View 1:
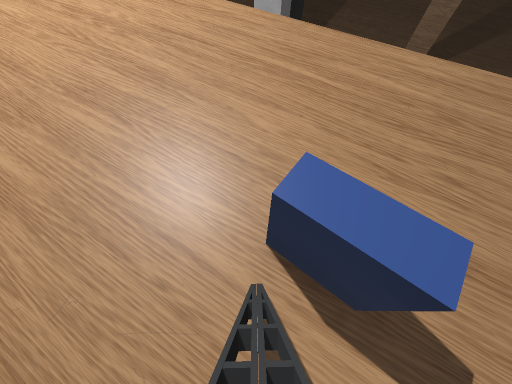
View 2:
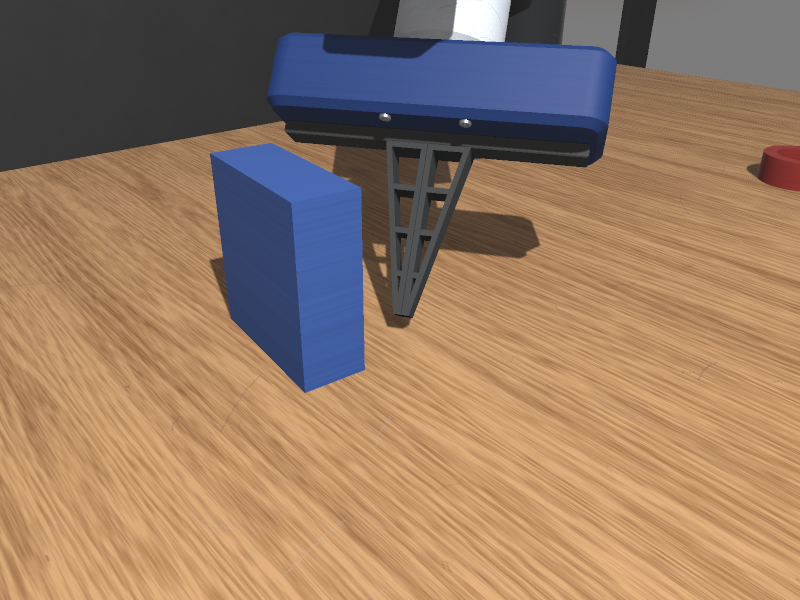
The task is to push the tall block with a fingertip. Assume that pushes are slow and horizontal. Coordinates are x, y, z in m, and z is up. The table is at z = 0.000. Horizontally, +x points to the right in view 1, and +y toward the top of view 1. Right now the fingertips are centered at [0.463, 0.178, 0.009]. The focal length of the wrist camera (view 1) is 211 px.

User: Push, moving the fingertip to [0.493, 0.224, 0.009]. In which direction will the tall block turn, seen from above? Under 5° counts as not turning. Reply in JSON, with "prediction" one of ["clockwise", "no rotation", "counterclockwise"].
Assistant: {"prediction": "clockwise"}
